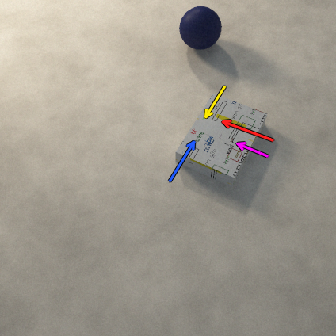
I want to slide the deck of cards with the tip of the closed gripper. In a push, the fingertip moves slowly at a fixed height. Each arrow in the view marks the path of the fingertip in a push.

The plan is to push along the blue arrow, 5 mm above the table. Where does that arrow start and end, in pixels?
From (169, 180) to (193, 142)

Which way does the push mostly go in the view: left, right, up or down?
up

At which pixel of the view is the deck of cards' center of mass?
(222, 137)

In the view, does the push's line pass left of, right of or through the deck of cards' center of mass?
Left of it

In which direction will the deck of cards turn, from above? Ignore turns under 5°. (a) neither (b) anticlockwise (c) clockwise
c
